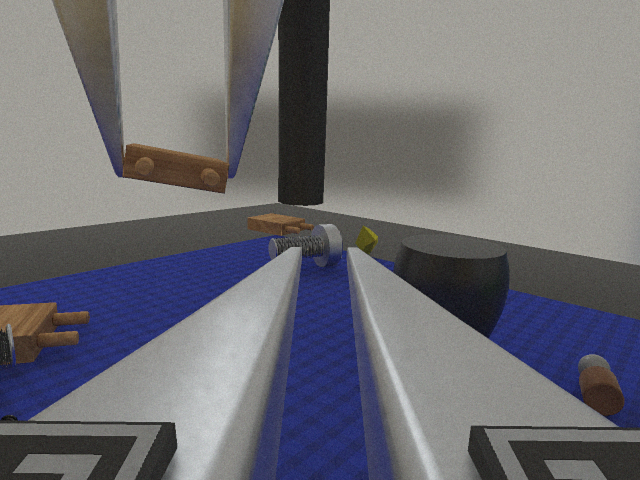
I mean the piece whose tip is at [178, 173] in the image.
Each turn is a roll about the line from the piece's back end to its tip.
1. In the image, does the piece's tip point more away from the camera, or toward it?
Toward
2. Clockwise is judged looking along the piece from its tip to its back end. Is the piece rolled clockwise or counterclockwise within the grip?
Clockwise
